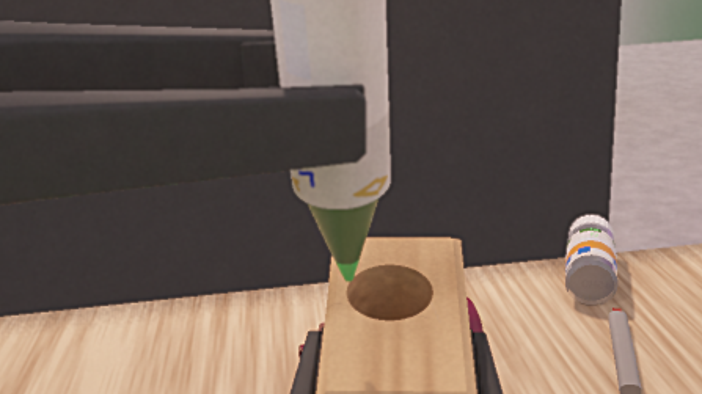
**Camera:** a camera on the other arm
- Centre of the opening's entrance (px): x=389, y=291
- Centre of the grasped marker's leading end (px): x=348, y=278
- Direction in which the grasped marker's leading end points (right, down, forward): [0.03, 0.80, 0.59]
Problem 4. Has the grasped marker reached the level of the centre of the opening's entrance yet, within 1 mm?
No
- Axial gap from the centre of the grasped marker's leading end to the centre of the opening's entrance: 7.5 mm
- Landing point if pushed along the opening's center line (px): x=350, y=312
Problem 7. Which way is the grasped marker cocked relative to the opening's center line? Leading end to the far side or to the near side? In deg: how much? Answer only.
2° to the far side
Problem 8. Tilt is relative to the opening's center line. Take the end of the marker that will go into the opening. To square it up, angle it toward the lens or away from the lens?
Toward the lens
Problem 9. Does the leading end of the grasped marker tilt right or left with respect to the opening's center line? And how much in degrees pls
1° right
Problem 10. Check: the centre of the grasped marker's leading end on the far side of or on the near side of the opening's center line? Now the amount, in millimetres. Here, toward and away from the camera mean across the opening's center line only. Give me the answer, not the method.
5.4 mm to the near side
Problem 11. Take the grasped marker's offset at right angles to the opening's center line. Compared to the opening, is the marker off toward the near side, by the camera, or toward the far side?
Toward the near side, 5.4 mm.
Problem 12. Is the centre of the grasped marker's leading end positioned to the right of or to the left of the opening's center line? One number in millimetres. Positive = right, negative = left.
-7.1
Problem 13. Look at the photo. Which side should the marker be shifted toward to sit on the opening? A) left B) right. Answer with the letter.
B
